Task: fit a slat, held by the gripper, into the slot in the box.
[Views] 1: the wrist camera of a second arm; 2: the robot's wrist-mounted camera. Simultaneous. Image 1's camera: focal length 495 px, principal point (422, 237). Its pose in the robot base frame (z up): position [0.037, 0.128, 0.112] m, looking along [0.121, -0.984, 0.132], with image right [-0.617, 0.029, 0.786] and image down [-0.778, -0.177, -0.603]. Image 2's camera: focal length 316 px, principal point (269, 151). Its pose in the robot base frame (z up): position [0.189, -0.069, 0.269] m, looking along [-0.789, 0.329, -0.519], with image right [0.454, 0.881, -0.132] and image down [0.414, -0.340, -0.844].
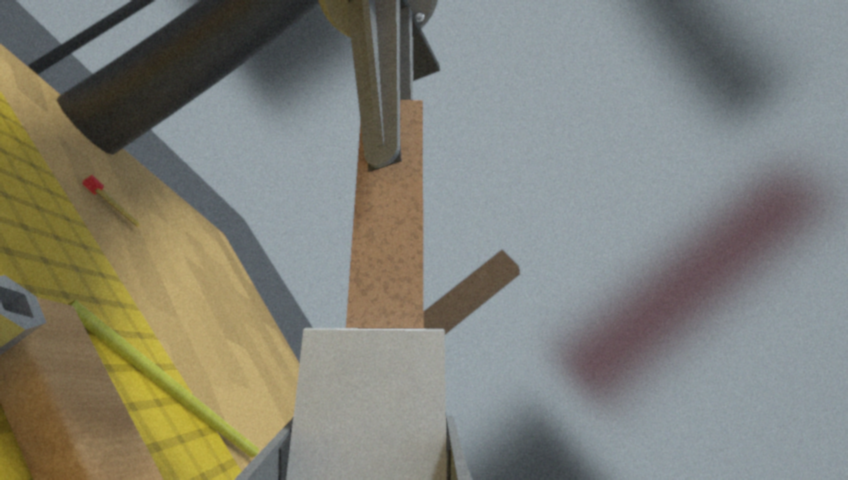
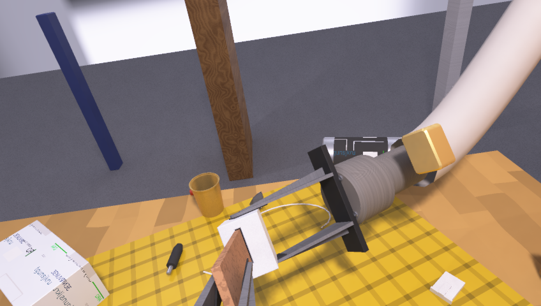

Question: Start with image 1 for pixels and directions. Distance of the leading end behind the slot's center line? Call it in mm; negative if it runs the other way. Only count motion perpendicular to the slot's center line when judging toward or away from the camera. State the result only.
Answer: 0
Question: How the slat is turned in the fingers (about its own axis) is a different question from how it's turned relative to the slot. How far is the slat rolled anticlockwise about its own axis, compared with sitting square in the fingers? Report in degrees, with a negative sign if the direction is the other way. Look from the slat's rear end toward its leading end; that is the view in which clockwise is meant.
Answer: 23
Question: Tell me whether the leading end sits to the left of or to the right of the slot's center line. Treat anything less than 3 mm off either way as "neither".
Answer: neither
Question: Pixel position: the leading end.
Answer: (384, 330)
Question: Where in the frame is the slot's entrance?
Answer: (384, 343)
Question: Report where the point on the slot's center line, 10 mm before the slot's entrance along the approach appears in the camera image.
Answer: (385, 313)
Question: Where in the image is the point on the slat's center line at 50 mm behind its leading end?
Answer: (389, 198)
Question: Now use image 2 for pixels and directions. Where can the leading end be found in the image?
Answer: (243, 247)
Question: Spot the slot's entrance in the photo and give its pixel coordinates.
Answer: (244, 246)
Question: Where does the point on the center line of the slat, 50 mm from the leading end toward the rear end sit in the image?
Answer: (237, 267)
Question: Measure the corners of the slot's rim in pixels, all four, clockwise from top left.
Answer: (234, 230), (240, 227), (253, 263), (247, 265)
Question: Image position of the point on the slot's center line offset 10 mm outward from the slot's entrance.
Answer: (242, 249)
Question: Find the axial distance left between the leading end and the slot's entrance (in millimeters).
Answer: 4 mm
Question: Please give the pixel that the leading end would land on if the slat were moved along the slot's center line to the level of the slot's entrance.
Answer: (244, 246)
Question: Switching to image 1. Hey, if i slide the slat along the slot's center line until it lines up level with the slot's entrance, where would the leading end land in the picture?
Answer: (384, 343)
